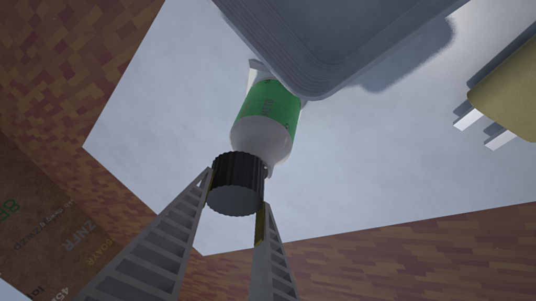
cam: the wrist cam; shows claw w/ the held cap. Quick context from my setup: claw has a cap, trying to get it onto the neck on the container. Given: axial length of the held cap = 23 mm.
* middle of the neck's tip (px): (251, 169)
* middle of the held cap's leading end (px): (238, 168)
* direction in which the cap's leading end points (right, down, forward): [0.02, -0.74, 0.68]
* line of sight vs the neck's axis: 50 degrees
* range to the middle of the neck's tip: 17.7 cm
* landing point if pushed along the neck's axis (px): (240, 163)
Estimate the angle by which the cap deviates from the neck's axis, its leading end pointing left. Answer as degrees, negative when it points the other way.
+11
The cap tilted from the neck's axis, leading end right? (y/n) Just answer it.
no
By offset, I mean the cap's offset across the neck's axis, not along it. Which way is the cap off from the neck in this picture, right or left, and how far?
Left, 7.3 mm
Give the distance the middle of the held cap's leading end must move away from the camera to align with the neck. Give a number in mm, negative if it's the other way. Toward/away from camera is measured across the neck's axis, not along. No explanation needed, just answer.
+2.4
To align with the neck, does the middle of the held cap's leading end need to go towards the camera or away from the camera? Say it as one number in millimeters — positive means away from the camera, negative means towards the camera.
+2.4
